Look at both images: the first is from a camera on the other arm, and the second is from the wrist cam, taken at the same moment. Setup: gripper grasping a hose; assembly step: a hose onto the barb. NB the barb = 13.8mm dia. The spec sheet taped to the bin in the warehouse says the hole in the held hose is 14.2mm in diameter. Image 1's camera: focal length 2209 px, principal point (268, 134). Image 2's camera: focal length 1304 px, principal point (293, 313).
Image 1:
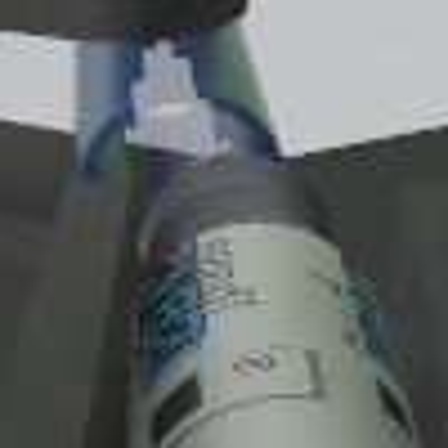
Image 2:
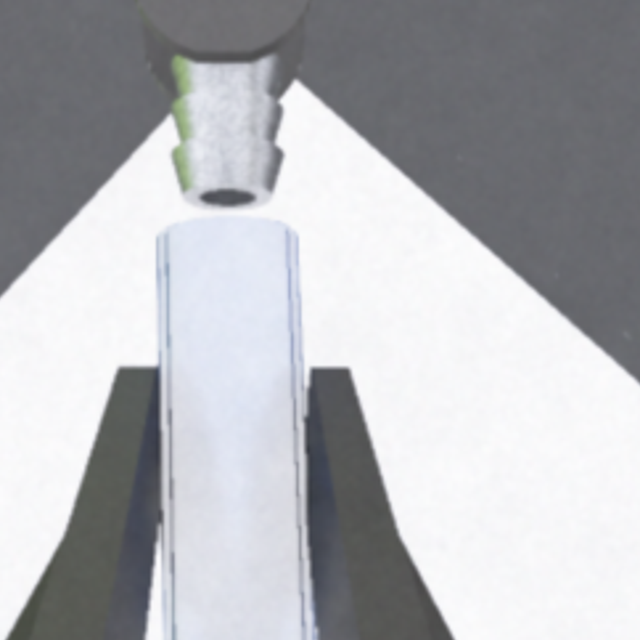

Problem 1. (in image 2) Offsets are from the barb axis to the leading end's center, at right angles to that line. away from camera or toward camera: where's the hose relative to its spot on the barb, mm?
toward camera, 3 mm

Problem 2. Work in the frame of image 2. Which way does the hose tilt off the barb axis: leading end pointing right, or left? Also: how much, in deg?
left, 2°

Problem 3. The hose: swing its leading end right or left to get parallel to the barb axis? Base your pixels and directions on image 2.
right

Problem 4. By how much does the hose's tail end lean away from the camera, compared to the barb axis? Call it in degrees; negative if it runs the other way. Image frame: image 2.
-1

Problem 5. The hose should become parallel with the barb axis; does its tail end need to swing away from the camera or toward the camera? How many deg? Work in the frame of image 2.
away, 1°
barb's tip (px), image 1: (232, 218)
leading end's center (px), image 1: (183, 193)
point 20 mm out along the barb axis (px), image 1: (217, 133)
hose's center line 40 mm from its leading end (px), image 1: (161, 60)
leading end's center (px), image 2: (227, 236)
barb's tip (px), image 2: (227, 197)
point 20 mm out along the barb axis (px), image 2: (227, 364)
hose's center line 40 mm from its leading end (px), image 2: (237, 593)
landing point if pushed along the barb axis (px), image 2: (227, 188)
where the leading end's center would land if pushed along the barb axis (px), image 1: (186, 219)
